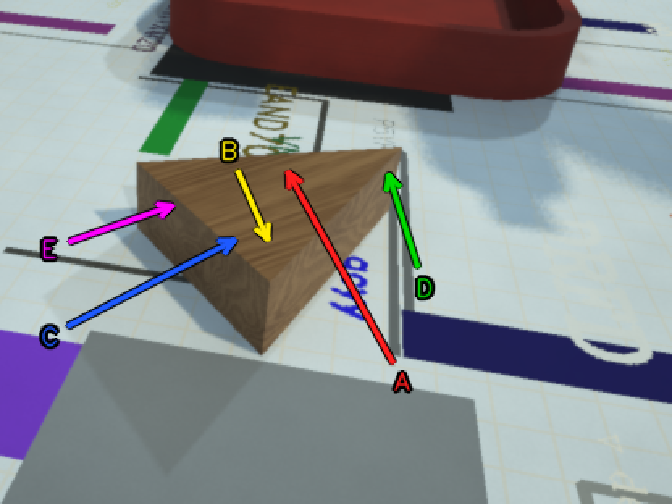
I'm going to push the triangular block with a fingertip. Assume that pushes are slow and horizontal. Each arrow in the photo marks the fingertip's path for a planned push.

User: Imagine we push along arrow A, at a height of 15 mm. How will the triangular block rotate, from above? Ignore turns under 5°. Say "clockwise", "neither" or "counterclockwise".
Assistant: counterclockwise
